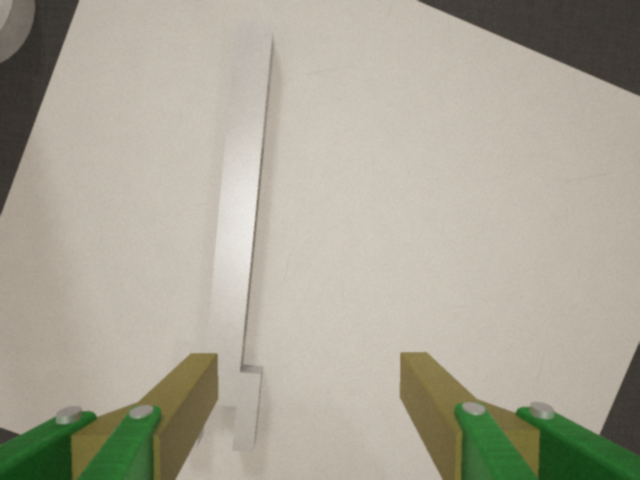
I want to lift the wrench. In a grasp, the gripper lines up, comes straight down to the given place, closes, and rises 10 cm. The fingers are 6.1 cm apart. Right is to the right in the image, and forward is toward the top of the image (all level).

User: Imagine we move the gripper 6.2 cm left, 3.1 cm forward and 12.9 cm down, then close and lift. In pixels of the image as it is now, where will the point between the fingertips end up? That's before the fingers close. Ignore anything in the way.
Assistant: (219, 253)

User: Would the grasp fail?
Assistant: No.

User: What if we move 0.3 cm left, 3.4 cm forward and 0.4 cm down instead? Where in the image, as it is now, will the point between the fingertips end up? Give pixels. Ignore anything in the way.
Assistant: (299, 274)

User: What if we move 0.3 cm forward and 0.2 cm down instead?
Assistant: (309, 366)

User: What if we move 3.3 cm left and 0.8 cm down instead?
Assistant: (215, 367)
